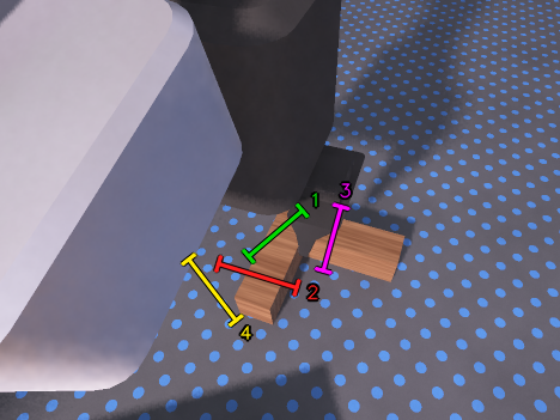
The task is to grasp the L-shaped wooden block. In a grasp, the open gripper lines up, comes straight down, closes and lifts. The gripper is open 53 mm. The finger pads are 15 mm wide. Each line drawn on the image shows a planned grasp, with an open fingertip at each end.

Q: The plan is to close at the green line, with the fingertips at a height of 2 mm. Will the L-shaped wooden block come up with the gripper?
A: No.
